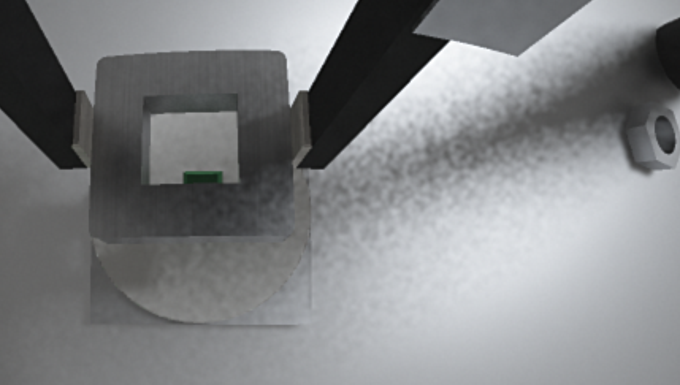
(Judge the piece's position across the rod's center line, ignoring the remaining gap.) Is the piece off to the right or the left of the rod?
It's off to the left.
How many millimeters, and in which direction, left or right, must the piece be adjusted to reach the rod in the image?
1 mm, right
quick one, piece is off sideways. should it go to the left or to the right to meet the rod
to the right
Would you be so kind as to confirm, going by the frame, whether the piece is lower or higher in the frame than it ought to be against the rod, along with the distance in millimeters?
Higher, 4 mm
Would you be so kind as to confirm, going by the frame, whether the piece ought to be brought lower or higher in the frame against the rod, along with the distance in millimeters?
Lower, 4 mm
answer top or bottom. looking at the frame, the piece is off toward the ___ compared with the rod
top
